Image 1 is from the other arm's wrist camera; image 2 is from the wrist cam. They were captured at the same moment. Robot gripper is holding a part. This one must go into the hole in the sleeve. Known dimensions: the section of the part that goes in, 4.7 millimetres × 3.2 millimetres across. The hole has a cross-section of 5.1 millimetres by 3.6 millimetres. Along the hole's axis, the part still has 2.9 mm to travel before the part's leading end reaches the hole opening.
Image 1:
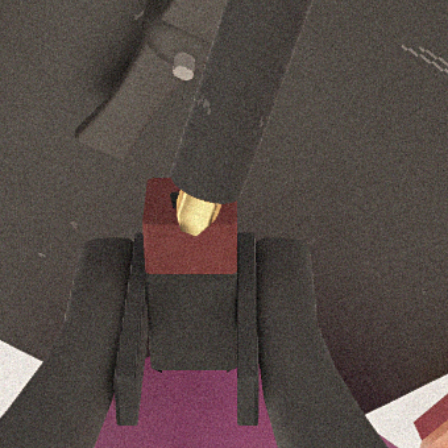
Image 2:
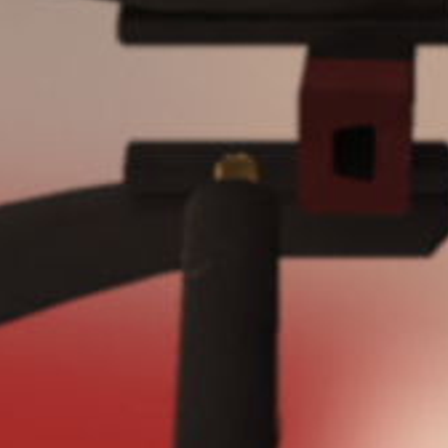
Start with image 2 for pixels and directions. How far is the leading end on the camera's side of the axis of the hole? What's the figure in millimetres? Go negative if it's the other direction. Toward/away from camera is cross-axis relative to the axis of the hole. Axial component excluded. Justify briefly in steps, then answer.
Image 2: leading end at (235, 165), hole at (353, 152)
Image 1: leading end at (189, 229), hole at (191, 200)
Let g be the gap along the axis, d the offset away from image 2's camera, and s the offset to the right in image 2
s ≈ -9.4 mm
In image 2 it looks 2.3 mm out along the axis: 0.37 g + 0.93 d + 0.06 s = 2.3
In image 1 it looks -3.2 mm out along the axis: 0.81 g - 0.13 d + 0.57 s = -3.2
Solving: g = 3.0 mm, d = 1.9 mm
Final answer: -1.9
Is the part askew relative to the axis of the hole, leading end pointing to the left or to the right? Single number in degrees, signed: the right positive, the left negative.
-6
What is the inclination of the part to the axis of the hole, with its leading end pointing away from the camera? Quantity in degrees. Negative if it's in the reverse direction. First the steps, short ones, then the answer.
If it were straight, the part would be seen about 23° from end-on
It's seen about 39° from end-on
Its tail end leans 39 - 23 = 16° further from the camera, so its leading end points nearer to the camera
Final answer: -16
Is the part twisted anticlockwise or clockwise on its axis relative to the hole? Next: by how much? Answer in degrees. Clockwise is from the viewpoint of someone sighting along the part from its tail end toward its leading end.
clockwise, 9°
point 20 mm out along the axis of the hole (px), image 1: (186, 49)
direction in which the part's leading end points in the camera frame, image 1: [-0.30, 0.83, 0.46]
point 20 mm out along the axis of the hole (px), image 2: (341, 251)
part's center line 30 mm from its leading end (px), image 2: (225, 428)
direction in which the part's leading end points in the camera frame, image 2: [-0.02, -0.76, 0.65]
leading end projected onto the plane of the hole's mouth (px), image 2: (238, 152)
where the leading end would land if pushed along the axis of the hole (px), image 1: (190, 250)
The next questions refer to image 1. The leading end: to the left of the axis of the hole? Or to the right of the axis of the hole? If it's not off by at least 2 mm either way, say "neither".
neither
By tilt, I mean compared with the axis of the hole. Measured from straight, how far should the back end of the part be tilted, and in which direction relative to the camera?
3°, toward the camera
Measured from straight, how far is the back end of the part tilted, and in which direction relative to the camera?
3°, away from the camera
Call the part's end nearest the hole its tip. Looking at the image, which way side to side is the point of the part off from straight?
Left
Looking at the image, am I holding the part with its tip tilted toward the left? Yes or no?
Yes
